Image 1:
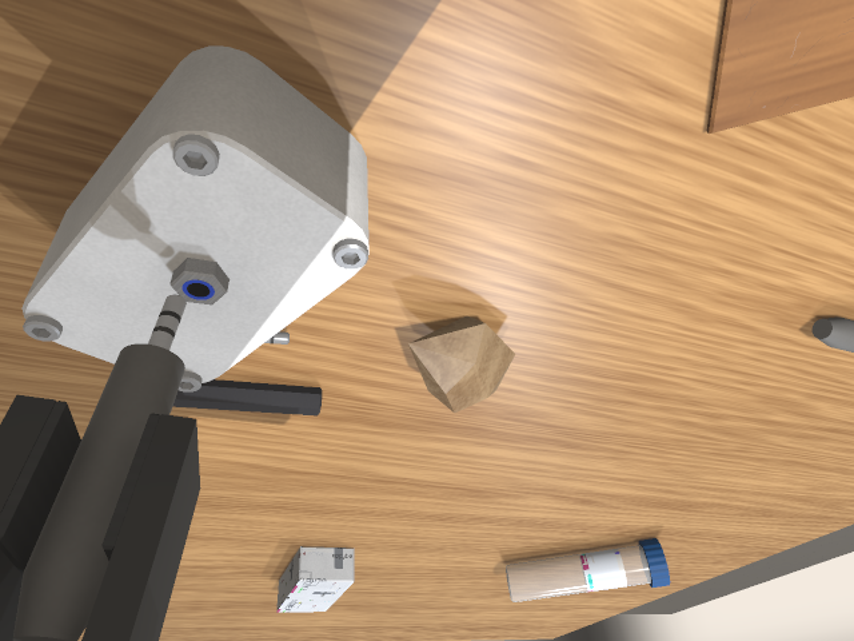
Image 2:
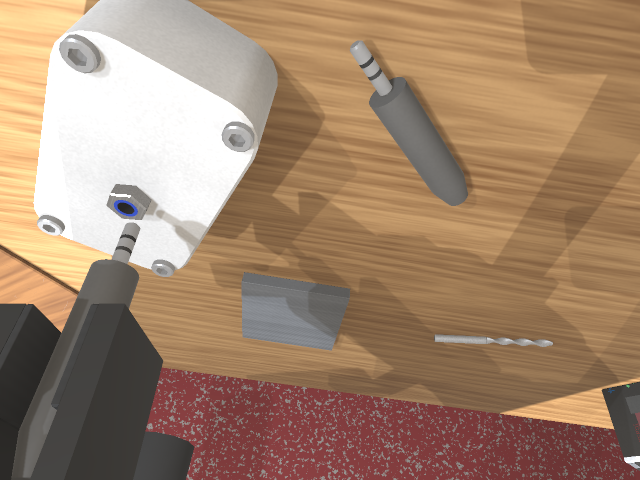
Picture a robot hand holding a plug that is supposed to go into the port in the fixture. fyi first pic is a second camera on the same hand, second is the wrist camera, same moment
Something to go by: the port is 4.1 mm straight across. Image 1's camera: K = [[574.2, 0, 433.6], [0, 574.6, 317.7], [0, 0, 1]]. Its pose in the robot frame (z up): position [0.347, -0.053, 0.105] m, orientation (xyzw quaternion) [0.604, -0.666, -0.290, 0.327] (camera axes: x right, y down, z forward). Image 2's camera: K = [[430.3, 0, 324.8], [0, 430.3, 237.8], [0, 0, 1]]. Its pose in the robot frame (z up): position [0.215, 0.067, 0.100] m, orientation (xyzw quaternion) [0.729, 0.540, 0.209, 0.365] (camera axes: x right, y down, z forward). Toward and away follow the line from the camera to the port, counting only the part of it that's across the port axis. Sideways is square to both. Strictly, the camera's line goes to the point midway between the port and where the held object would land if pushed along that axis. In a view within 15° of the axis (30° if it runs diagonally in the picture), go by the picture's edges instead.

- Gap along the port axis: 4.1 mm
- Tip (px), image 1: (177,299)
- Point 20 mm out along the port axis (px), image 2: (89,274)
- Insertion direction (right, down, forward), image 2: [0.09, -0.76, 0.65]
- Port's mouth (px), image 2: (125,208)
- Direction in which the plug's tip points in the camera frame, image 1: [0.00, -0.77, 0.64]
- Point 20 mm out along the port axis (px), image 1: (178,380)
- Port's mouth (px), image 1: (198,290)
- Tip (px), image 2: (133,225)
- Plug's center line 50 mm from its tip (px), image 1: (61,598)
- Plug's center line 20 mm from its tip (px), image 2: (106,296)
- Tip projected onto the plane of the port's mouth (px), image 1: (181,282)
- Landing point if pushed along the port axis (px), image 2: (139,213)
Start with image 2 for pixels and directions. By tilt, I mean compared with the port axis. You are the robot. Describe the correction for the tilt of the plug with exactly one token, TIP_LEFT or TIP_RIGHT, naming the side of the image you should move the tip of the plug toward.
TIP_RIGHT
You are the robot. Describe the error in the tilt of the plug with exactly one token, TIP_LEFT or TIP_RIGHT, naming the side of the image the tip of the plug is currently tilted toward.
TIP_LEFT
